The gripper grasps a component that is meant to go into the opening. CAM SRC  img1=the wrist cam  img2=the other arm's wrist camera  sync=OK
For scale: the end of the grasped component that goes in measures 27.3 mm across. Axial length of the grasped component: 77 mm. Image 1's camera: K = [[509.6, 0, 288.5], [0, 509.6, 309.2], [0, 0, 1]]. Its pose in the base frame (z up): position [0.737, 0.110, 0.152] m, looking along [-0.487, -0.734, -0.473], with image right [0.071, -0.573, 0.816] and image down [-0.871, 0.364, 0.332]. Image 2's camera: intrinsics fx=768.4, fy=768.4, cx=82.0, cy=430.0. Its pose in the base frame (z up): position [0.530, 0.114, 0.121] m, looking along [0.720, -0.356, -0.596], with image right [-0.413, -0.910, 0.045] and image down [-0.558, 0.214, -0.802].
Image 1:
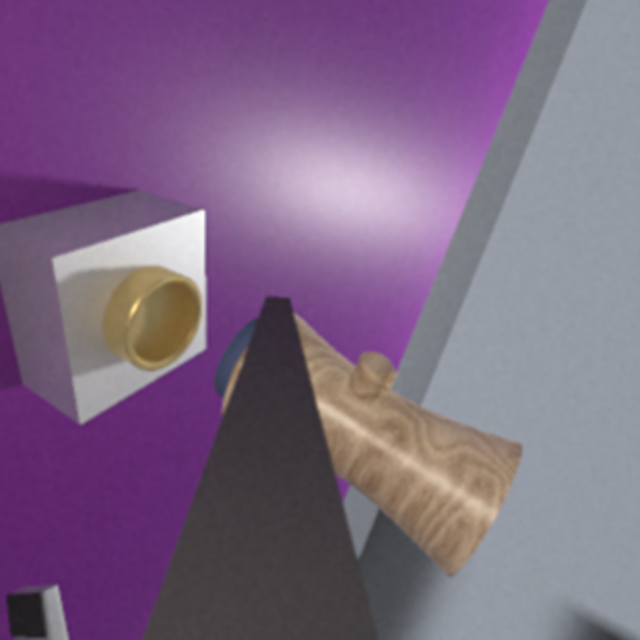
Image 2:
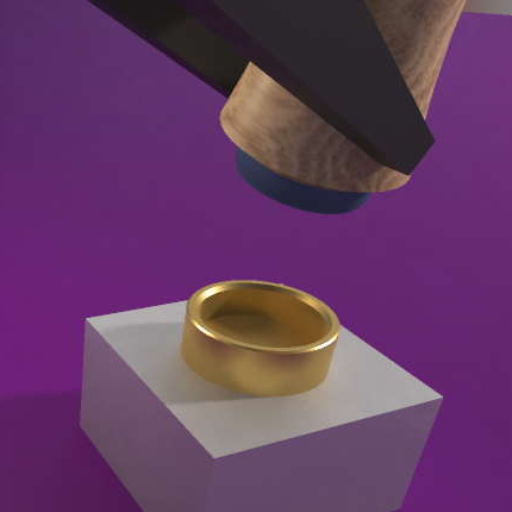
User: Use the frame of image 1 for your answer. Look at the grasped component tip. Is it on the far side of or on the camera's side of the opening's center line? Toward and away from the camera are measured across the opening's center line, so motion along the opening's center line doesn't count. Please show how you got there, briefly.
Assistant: Image 1: tip at (241, 354), opening at (167, 324)
Image 2: tip at (299, 178), opening at (262, 312)
Let g be the gap along the axis, d the offset away from image 1's camera, and s the offset downward in image 1
s ≈ -1.6 mm
In image 1 it looks 23.6 mm out along the axis: 0.77 g + 0.64 d = 23.6
In image 2 it looks 1.8 mm across the axis (right is positive): 1.0 d - 0.02 s = 1.8
Solving: g = 29.2 mm, d = 1.8 mm
Answer: Far side
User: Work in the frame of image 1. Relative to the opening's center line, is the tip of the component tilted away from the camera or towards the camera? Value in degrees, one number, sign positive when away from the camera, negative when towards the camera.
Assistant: -10
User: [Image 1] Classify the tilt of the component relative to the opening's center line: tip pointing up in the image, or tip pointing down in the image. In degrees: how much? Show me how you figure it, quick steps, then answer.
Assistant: Tip at (241, 354)
50 mm back along its center line: (389, 447)
If it were straight, that would be at (394, 428)
The difference has a component of 20.4 px down in the image
At about 3.87 px/mm, that's 20.4 / 3.87 = 5.3 mm
Its back end leans asin(5.3 / 50) = 6° that way, so its tip points up in the image
Answer: 6° up
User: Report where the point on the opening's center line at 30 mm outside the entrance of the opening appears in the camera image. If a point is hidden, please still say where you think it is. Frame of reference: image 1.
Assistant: (238, 359)
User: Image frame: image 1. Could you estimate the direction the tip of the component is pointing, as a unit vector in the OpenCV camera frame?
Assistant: [-0.82, -0.47, 0.32]
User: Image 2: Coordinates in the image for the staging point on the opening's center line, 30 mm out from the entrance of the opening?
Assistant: (290, 176)
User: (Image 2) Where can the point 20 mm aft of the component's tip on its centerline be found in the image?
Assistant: (341, 76)
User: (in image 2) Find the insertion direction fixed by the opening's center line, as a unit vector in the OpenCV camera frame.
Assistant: [-0.04, 0.80, 0.60]
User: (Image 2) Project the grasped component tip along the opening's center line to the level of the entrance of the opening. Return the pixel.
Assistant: (271, 311)
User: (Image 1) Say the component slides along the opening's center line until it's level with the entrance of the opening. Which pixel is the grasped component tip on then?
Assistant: (172, 321)
